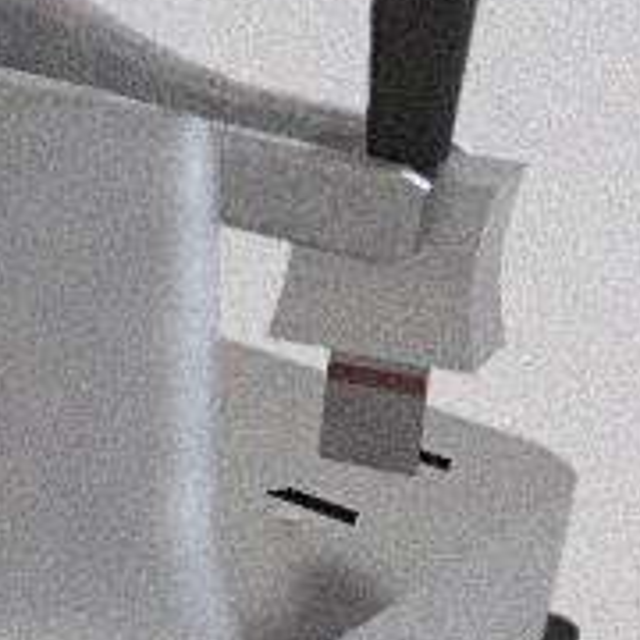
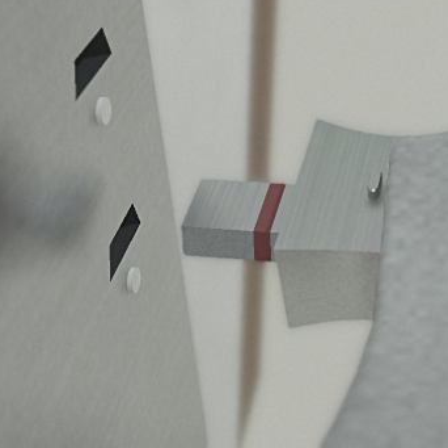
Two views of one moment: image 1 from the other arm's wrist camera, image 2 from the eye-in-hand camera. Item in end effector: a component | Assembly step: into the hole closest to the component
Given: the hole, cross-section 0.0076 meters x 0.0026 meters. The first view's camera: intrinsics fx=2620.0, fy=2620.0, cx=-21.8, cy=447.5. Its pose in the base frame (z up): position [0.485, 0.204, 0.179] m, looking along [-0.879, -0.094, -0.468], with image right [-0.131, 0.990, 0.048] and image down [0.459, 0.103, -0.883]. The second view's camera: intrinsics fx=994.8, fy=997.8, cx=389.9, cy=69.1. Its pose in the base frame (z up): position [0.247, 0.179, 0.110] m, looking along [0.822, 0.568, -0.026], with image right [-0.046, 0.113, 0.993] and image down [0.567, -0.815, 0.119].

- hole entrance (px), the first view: [316, 504]
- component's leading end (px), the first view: [372, 462]
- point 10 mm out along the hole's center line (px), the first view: [339, 375]
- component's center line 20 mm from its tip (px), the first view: [403, 186]
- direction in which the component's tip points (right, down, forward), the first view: [-0.06, 0.94, 0.33]
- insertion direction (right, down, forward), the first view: [-0.12, 0.92, 0.37]
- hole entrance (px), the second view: [123, 237]
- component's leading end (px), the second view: [193, 212]
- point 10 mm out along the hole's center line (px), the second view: [250, 240]
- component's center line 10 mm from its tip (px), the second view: [314, 220]
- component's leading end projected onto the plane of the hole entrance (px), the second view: [138, 211]
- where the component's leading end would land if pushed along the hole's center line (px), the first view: [360, 521]
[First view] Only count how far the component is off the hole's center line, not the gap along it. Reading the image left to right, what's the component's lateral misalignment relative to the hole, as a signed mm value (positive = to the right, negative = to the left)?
+3.3 mm
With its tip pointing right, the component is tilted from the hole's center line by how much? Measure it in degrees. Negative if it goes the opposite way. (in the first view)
4.0
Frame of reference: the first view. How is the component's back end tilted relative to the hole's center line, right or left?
left
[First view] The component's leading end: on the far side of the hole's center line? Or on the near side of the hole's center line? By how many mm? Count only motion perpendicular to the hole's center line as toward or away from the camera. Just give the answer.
1.6 mm to the near side
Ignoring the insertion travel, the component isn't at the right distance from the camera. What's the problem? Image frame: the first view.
It's too close to the camera.
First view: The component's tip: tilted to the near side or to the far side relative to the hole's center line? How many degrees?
1.9° to the near side
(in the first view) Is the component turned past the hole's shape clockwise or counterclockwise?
counterclockwise
